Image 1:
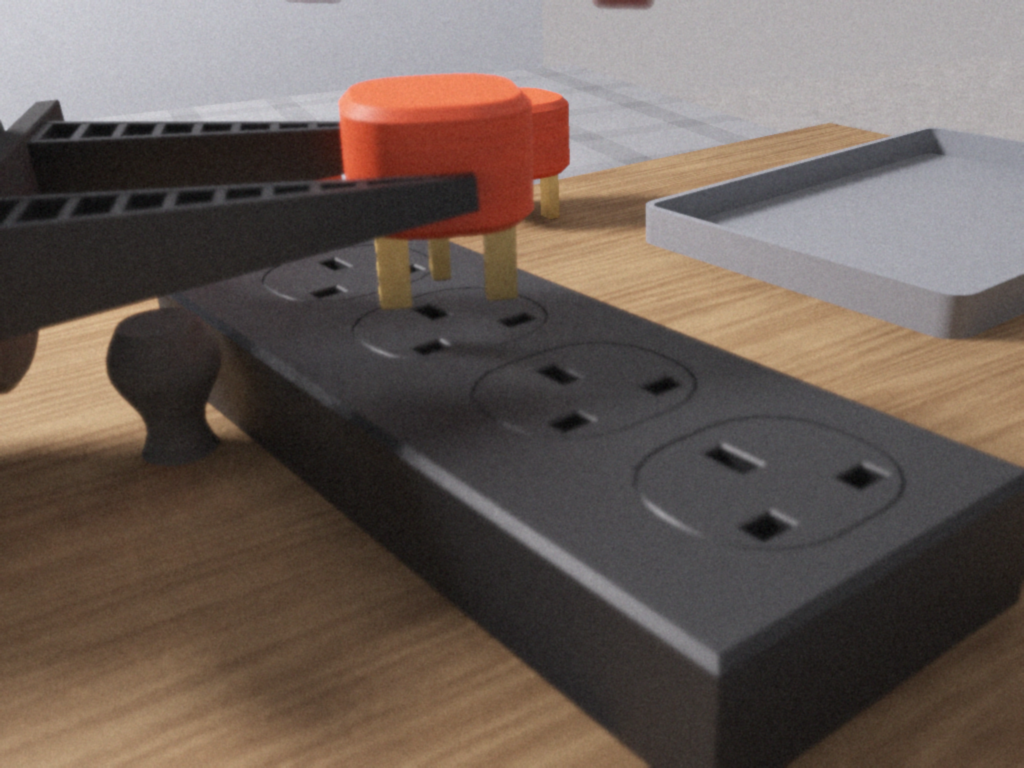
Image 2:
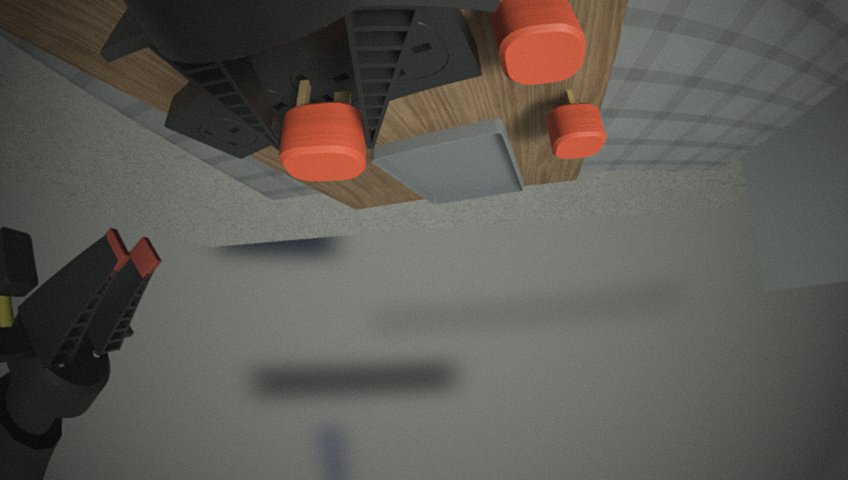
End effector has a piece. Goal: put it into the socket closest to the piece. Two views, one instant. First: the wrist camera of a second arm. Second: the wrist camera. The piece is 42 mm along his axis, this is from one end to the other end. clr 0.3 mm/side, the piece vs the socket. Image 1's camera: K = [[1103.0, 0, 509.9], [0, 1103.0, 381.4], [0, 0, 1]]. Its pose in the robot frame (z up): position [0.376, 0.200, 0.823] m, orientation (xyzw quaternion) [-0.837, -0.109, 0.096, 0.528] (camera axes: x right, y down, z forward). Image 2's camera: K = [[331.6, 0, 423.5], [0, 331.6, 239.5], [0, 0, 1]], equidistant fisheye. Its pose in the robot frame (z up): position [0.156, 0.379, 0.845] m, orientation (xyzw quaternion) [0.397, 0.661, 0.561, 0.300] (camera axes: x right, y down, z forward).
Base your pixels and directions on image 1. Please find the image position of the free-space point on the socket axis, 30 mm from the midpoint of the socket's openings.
x=440, y=186
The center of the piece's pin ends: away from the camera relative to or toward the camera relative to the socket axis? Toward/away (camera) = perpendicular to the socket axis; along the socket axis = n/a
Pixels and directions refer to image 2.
toward
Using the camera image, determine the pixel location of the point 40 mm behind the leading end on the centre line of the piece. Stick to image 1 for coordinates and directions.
x=433, y=98
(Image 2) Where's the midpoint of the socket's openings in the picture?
x=329, y=83
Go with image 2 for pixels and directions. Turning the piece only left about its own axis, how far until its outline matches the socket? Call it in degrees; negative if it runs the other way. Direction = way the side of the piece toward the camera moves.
27
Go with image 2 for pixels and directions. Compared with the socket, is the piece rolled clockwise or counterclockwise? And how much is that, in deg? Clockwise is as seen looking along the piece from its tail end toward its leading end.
clockwise, 27°
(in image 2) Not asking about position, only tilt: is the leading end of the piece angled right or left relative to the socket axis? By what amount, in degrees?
0°
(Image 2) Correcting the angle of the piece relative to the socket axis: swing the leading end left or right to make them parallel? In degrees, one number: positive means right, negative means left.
0
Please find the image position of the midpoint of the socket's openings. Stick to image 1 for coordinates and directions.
x=450, y=320
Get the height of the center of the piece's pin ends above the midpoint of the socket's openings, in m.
0.008 m
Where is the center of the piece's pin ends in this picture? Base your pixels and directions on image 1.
x=444, y=286
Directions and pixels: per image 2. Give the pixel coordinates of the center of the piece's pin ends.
x=328, y=94
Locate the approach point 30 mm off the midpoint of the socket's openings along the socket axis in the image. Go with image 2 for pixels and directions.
x=324, y=131
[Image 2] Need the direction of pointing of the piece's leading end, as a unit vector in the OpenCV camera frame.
[-0.04, -0.98, 0.17]
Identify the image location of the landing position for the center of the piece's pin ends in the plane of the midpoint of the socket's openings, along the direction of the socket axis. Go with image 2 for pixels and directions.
x=329, y=82
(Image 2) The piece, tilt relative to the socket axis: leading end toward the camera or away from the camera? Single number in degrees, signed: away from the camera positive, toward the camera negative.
-1
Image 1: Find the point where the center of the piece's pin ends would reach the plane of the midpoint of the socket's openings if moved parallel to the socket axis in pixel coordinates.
x=446, y=320
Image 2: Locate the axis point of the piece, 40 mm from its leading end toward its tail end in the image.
x=322, y=164
